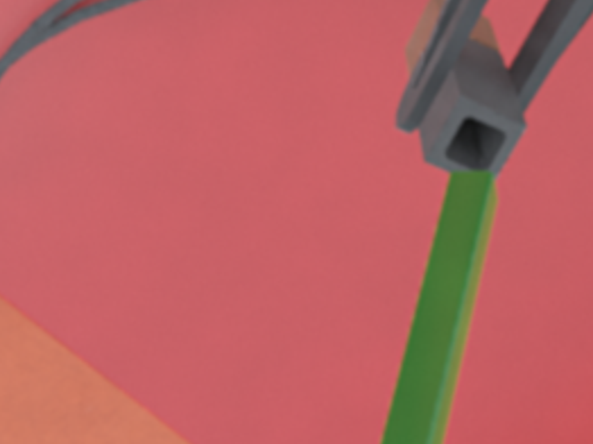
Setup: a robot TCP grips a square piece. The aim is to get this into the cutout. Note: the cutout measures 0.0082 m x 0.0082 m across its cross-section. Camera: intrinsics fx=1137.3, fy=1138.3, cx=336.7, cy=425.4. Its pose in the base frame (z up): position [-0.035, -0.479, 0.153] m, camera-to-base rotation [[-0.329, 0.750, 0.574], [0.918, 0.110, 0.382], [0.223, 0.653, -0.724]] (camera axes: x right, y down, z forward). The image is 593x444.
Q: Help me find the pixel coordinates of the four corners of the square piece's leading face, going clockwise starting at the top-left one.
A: (448, 170), (493, 171), (498, 203), (454, 202)

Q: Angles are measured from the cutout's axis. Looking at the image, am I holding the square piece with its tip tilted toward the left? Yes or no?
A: No

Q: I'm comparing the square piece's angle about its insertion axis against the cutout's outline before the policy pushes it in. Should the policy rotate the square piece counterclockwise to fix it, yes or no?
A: No.

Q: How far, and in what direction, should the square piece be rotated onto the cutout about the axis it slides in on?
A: 35 degrees clockwise

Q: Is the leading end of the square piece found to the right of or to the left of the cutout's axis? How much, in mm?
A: 1.9 mm left

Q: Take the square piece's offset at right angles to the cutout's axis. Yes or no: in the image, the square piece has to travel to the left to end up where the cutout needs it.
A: No

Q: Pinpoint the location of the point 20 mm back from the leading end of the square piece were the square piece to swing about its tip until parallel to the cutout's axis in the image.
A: (488, 249)

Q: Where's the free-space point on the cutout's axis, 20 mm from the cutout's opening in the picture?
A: (489, 200)

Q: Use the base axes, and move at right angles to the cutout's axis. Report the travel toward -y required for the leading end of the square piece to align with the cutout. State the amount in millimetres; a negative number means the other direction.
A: -0.3

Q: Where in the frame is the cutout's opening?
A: (475, 145)

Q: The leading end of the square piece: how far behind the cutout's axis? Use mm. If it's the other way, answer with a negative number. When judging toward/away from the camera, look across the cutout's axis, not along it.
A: +2.1

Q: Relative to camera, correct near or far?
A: Near

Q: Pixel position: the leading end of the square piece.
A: (473, 187)

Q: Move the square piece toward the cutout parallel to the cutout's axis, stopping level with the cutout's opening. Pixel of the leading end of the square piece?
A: (467, 159)

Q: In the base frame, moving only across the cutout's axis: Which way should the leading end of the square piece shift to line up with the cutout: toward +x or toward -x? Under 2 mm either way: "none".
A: -x

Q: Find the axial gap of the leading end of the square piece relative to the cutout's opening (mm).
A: 10.3

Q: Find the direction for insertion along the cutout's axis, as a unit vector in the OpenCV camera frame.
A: [-0.01, -0.61, 0.79]

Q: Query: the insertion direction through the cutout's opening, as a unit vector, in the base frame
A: [0.00, 0.22, -0.97]

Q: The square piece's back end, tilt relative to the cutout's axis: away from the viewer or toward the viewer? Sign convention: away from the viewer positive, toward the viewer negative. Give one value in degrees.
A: +17

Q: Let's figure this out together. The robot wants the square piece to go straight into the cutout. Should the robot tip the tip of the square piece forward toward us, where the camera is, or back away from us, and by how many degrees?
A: Back away from us, 17 degrees.

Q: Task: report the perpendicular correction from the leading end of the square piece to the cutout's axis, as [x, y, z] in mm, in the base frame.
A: [-2.8, 0.3, 0.1]

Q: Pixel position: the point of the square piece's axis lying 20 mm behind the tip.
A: (450, 285)

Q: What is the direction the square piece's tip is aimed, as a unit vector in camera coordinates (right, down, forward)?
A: [0.24, -0.84, 0.49]

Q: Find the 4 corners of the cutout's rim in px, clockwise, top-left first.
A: (465, 113), (509, 133), (484, 175), (441, 156)

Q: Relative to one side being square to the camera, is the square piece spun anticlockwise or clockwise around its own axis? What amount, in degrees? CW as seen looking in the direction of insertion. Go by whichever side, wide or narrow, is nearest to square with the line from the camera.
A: 17 degrees anticlockwise
